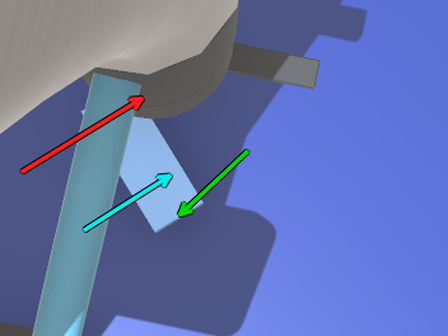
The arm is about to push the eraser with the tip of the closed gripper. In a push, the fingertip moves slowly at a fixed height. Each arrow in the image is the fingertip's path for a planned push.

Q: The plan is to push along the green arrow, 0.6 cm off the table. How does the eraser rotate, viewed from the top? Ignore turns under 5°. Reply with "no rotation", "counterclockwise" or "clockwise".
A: clockwise
